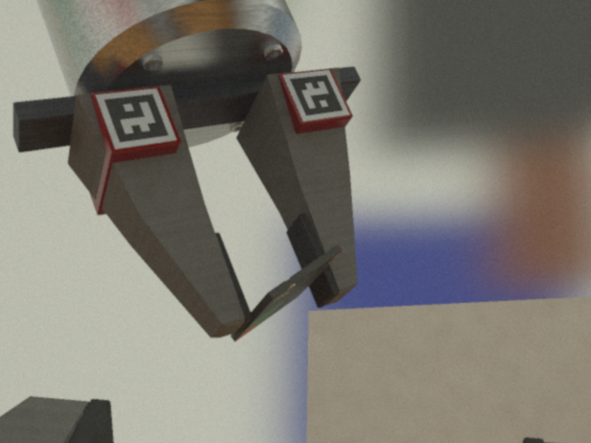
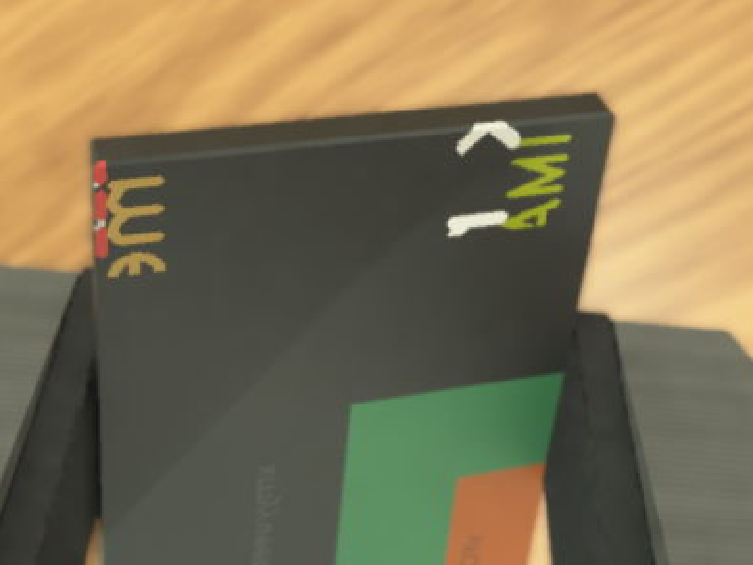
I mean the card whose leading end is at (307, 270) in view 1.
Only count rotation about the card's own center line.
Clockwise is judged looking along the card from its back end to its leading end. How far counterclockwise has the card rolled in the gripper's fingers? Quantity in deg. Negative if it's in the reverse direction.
-17
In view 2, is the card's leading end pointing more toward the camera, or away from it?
toward
